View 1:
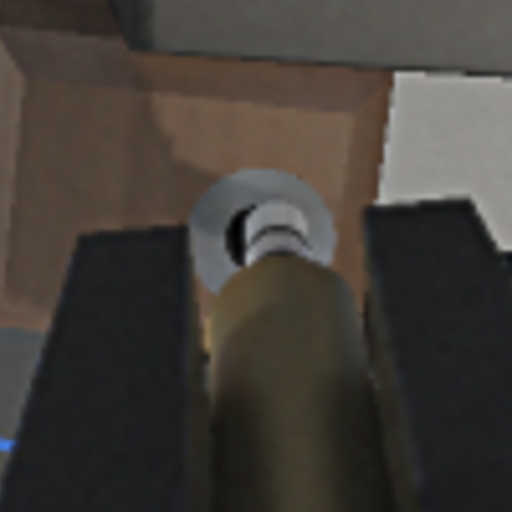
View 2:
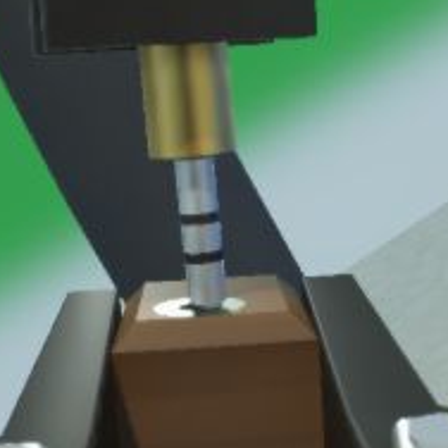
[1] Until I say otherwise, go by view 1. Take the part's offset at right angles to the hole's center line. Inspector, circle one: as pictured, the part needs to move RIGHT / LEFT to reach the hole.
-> Left
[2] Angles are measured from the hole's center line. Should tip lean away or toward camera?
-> away
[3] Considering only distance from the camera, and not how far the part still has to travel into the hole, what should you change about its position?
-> Move it farther from the camera
